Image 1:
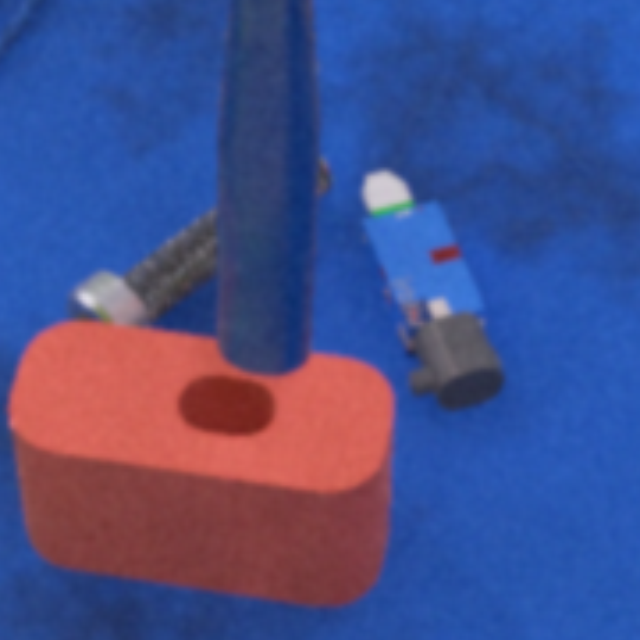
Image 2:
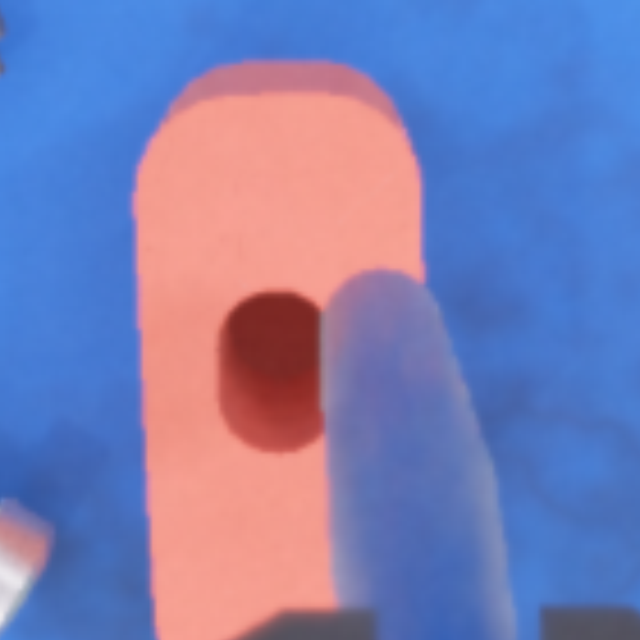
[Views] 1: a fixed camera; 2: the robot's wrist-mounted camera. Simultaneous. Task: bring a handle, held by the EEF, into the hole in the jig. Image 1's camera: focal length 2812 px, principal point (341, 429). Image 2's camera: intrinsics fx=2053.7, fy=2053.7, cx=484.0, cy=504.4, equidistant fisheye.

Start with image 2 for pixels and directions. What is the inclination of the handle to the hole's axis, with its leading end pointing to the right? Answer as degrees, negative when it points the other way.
0
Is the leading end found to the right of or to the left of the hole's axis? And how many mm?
10.3 mm right
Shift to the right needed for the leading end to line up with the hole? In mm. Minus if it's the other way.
-10.3
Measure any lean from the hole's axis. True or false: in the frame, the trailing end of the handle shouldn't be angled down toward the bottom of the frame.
False
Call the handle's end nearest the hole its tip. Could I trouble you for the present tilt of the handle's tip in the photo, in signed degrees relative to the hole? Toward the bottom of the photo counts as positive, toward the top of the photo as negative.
+2°
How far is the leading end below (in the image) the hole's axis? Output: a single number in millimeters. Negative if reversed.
-9.5
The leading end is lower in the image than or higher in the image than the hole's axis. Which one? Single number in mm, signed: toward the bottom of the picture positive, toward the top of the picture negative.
-9.5
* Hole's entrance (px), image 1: (227, 405)
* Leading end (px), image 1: (264, 361)
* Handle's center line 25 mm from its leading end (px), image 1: (266, 269)
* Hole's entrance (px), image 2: (277, 372)
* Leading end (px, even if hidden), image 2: (380, 345)
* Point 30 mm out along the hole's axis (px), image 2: (274, 448)
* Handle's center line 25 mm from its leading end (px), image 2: (390, 405)
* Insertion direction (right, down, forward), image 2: [-0.09, -0.30, 0.95]
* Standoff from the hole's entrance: 28.7 mm
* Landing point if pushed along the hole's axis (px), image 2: (370, 285)
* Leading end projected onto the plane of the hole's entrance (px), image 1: (266, 457)
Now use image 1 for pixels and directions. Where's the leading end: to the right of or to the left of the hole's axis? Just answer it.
Right
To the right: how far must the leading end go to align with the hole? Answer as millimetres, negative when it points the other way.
-6.9
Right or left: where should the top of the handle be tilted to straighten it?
left
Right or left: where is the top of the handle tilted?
right
